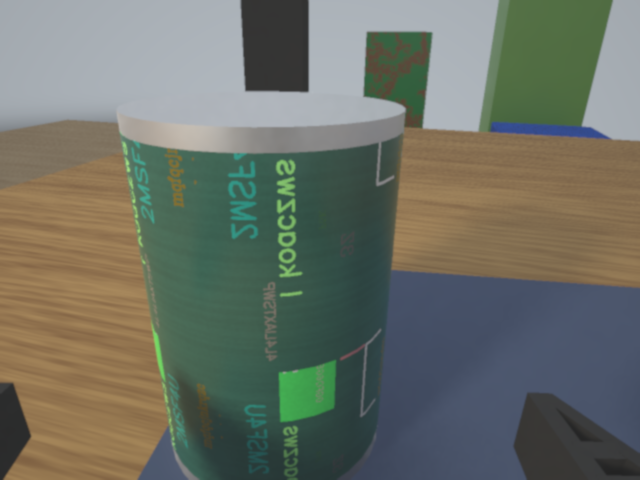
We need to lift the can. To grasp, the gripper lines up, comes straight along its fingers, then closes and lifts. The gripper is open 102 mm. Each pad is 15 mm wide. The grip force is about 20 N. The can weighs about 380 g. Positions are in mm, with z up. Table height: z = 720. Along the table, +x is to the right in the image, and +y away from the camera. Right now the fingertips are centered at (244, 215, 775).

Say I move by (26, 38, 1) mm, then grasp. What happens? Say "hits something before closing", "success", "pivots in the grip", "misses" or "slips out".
hits something before closing
